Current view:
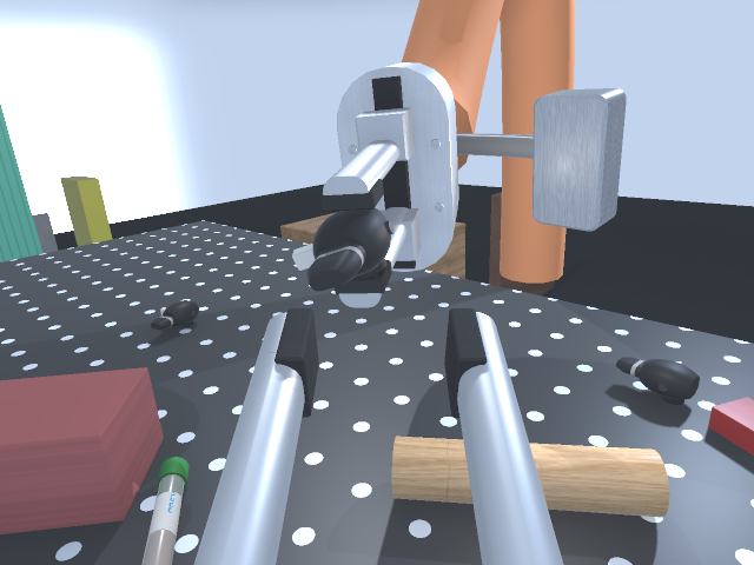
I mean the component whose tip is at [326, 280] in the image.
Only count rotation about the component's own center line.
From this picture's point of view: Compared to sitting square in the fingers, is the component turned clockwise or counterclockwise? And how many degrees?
Counterclockwise, 16°
